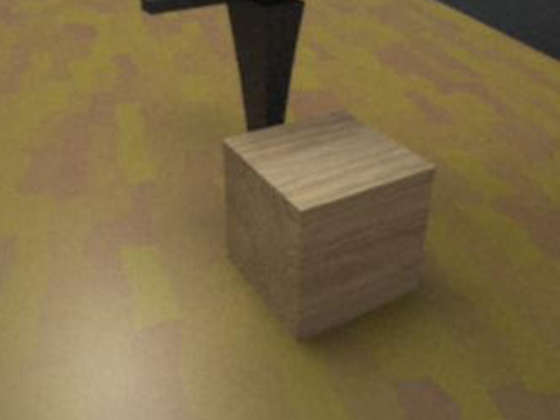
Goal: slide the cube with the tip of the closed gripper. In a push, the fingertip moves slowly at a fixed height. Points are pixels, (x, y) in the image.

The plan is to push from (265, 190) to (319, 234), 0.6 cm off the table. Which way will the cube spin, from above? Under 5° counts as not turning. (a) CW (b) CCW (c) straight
a
